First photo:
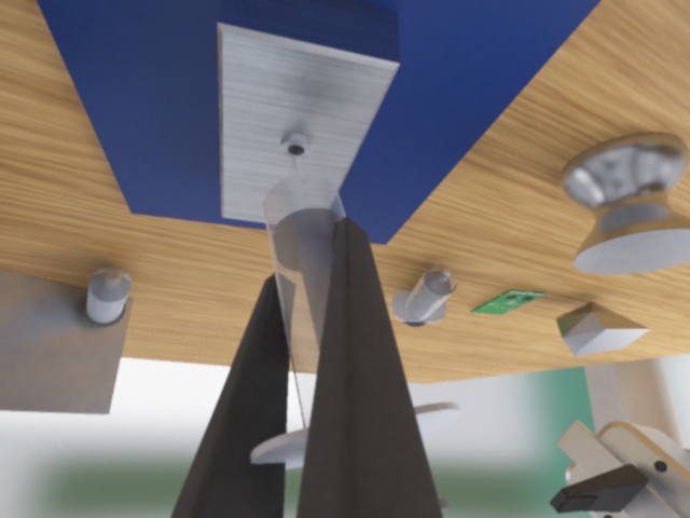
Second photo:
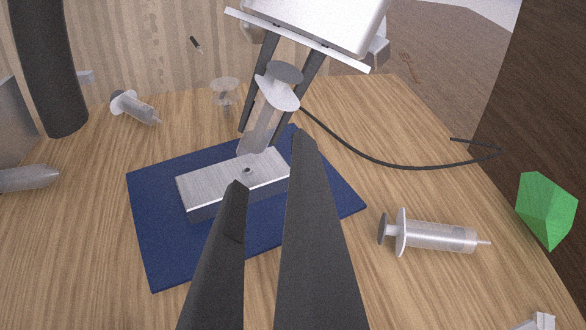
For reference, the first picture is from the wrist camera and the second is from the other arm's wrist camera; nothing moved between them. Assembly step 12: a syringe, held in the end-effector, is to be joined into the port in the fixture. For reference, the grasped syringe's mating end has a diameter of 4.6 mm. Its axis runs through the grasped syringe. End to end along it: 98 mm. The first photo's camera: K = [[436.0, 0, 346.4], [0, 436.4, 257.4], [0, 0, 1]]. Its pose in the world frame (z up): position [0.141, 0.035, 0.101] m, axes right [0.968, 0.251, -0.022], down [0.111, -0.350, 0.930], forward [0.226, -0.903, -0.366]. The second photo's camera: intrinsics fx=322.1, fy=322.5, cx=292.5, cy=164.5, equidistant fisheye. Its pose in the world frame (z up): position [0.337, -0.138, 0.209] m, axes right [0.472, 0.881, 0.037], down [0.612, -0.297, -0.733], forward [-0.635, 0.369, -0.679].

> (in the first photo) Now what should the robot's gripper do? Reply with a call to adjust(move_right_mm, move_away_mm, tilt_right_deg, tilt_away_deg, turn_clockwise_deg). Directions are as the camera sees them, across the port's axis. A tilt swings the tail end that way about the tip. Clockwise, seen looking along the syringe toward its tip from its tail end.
adjust(1.5, -3.2, -13, 16, 0)
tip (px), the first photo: (290, 159)
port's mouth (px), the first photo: (296, 150)
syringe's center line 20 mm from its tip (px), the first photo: (302, 207)
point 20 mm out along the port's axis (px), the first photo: (291, 210)
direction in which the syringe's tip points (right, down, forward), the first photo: [-0.24, -0.80, 0.56]
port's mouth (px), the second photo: (247, 169)
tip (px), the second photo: (242, 169)
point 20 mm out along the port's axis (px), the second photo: (245, 151)
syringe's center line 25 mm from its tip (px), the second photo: (251, 148)
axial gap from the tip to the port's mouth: 1 mm
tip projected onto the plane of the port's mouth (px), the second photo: (242, 170)
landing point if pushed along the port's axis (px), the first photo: (290, 155)
